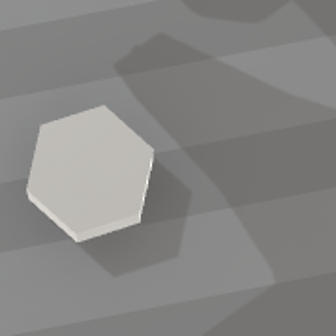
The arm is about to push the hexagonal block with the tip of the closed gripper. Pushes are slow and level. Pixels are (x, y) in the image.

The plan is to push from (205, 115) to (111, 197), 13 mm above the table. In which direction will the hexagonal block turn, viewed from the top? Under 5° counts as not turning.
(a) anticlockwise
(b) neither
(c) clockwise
c
